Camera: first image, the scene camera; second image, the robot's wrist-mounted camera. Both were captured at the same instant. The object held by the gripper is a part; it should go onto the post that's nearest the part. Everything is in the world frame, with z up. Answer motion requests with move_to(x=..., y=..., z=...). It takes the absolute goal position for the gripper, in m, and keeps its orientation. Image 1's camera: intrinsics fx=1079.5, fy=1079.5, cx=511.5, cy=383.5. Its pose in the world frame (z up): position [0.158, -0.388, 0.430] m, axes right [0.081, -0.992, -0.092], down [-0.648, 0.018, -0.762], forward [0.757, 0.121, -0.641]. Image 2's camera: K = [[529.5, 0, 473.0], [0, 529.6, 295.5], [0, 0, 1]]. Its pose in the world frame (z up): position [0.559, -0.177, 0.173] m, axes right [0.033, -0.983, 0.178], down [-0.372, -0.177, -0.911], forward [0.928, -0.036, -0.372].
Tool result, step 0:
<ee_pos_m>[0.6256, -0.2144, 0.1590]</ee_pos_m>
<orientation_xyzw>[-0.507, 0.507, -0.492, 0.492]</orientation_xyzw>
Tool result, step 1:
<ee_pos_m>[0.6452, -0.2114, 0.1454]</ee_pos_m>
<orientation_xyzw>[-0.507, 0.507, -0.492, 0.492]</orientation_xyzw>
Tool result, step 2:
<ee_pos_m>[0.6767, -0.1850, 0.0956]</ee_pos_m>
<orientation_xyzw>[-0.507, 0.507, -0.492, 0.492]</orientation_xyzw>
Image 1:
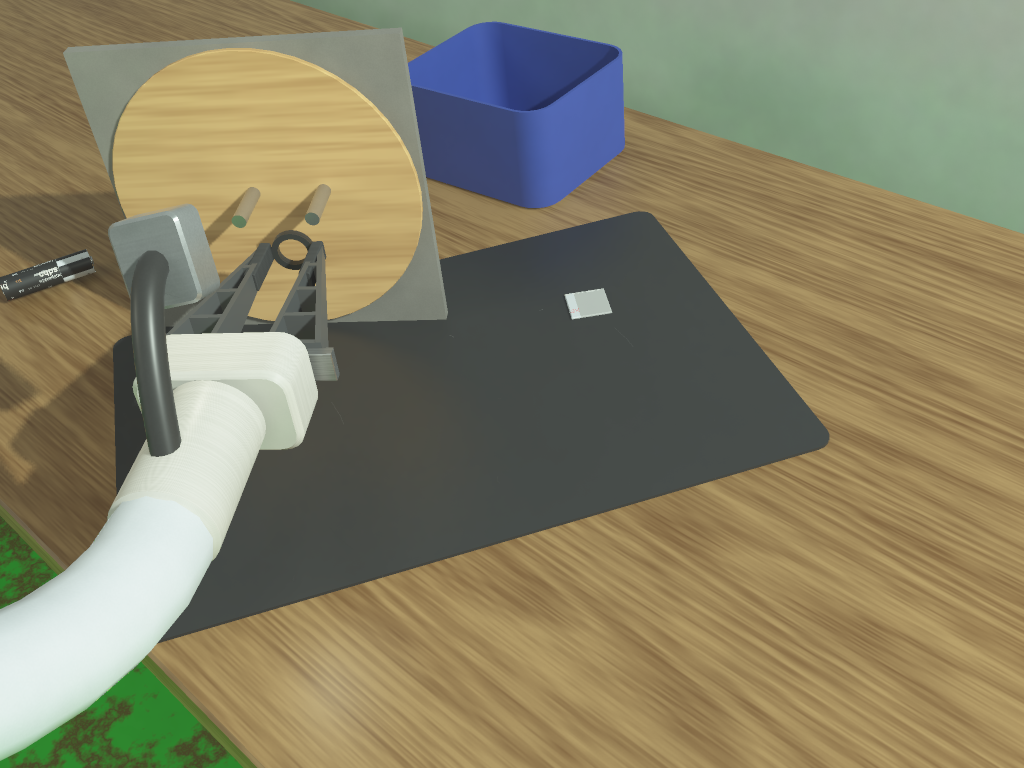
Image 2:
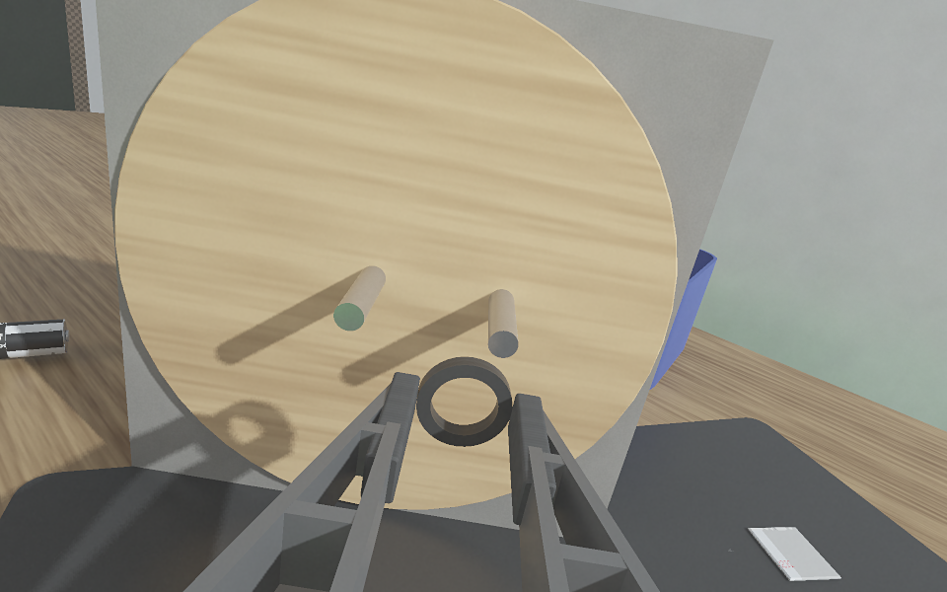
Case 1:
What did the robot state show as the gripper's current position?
[0.6767, -0.1850, 0.0956]
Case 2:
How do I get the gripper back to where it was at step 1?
move_to(x=0.6452, y=-0.2114, z=0.1454)
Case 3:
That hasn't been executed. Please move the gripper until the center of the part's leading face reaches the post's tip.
move_to(x=0.6935, y=-0.1940, z=0.1047)
